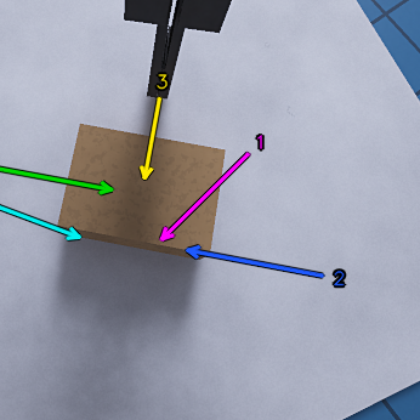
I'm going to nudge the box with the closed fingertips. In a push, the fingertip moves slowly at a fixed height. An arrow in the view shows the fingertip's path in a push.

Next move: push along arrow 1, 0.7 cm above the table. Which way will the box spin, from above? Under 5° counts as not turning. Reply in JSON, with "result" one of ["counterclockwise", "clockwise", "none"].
{"result": "clockwise"}
